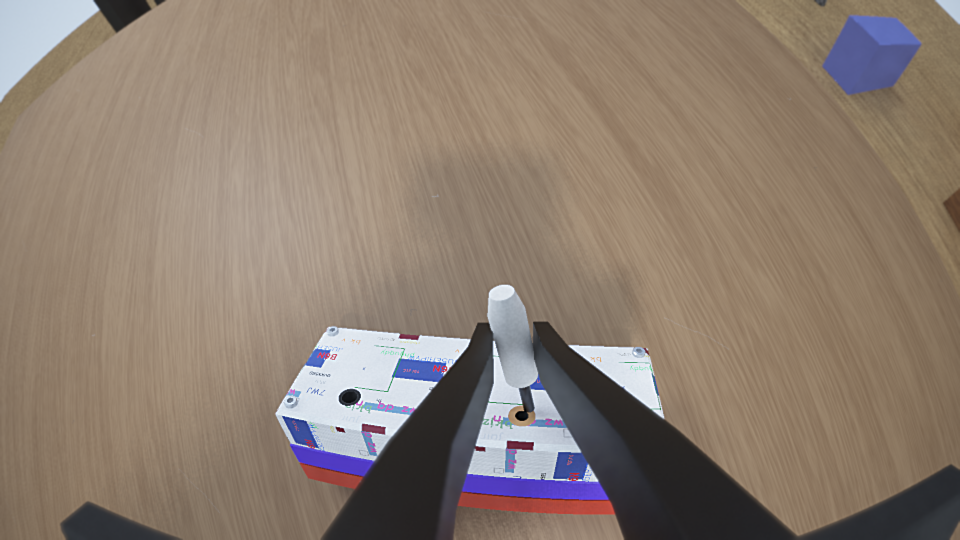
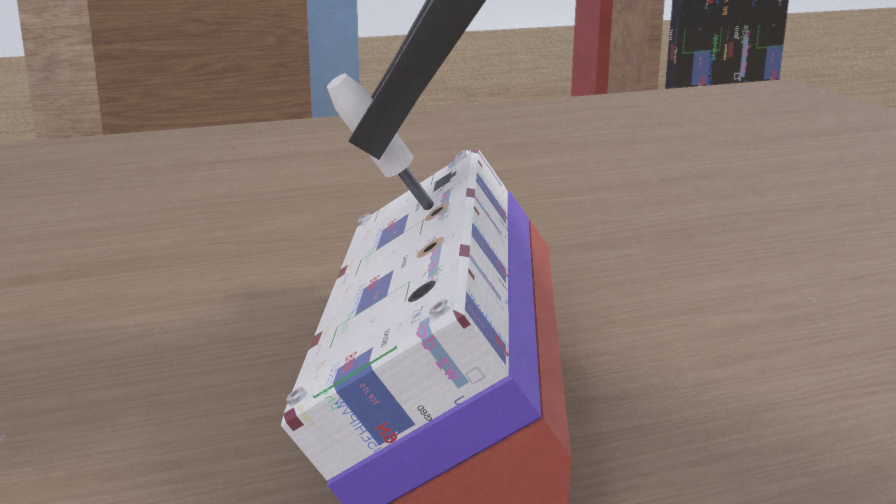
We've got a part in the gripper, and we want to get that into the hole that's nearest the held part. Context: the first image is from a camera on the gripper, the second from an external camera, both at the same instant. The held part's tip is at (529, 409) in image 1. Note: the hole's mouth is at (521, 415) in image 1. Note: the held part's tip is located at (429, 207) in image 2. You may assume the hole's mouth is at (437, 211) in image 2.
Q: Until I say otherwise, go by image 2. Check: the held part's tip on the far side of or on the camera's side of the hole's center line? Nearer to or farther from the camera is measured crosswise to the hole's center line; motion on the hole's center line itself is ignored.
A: far side
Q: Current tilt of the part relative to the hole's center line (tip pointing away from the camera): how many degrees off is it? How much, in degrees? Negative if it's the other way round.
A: 12
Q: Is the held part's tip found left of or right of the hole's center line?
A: left
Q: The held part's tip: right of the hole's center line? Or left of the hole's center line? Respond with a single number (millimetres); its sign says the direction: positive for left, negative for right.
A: 1.1
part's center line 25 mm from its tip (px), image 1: (517, 360)
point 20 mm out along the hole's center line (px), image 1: (524, 376)
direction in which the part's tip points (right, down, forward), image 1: [0.22, 0.83, 0.52]
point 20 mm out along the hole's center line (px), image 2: (400, 161)
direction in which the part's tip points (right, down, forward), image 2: [0.53, 0.71, 0.46]
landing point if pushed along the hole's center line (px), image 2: (433, 211)
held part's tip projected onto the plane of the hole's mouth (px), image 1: (529, 412)
